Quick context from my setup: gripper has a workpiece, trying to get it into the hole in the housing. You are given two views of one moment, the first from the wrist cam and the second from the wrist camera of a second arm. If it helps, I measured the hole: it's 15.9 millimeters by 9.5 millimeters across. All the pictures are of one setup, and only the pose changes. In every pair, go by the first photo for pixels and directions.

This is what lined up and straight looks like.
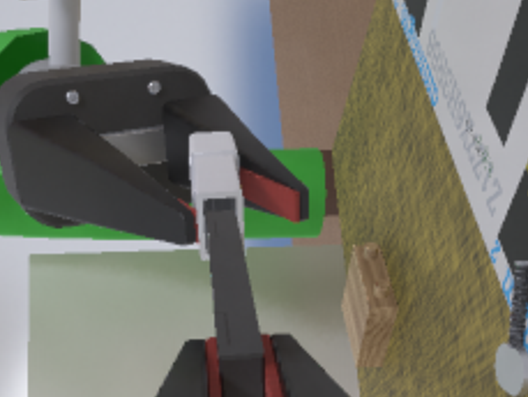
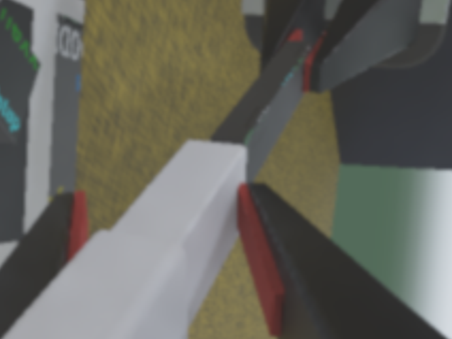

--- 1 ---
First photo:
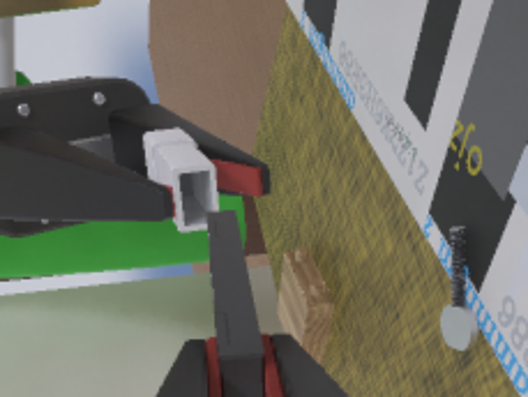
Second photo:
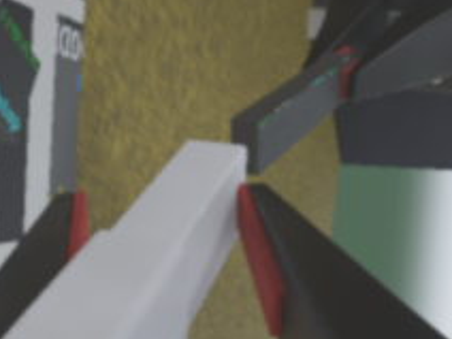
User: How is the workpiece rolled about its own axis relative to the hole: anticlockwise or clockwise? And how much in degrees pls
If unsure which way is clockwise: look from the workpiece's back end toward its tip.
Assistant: clockwise, 2°

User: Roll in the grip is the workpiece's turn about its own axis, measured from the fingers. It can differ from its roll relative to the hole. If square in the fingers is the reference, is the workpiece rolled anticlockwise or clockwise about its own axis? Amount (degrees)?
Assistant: 0°

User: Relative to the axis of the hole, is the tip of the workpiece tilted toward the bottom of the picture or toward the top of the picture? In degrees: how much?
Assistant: up, 4°
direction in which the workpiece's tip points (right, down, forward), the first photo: [-0.06, -0.50, 0.87]

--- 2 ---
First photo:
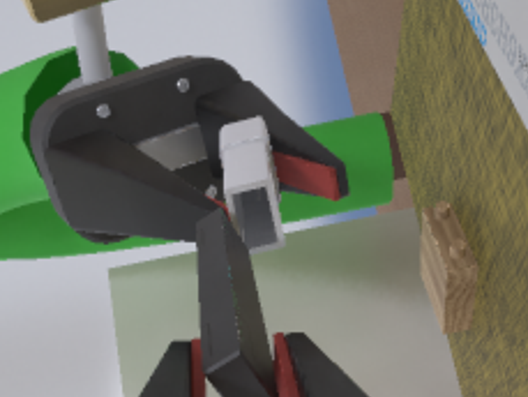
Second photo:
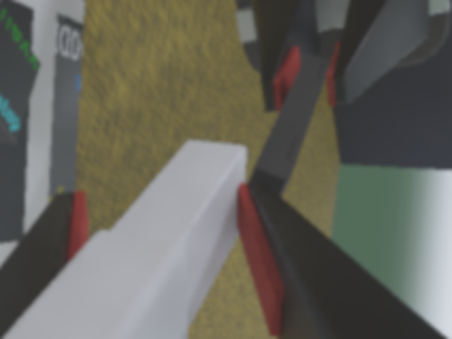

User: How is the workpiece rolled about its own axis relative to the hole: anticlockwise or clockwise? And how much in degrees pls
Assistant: anticlockwise, 19°

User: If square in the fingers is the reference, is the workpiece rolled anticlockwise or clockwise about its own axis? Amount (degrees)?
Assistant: anticlockwise, 30°

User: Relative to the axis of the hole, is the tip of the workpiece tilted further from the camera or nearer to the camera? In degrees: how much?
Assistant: further, 1°
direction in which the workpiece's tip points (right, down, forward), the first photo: [-0.06, -0.50, 0.87]

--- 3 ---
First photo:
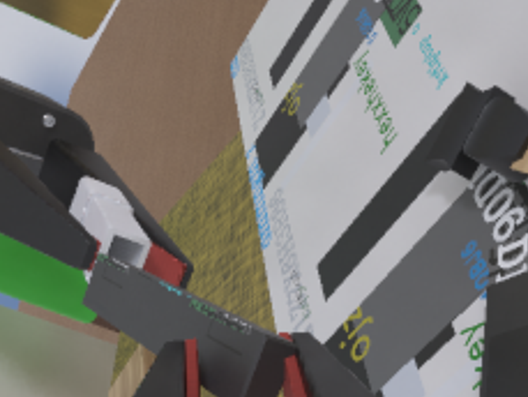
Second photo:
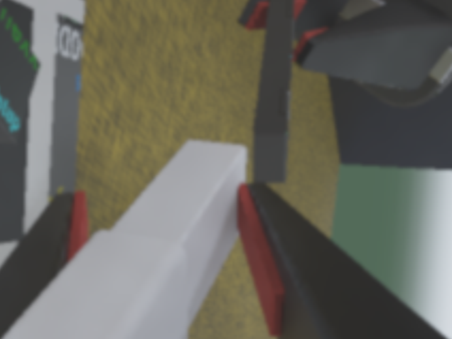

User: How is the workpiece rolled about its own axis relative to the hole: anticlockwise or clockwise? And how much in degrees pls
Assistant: clockwise, 1°

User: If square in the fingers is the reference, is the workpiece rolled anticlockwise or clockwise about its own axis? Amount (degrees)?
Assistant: clockwise, 27°
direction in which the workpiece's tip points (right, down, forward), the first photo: [-0.48, -0.32, 0.82]
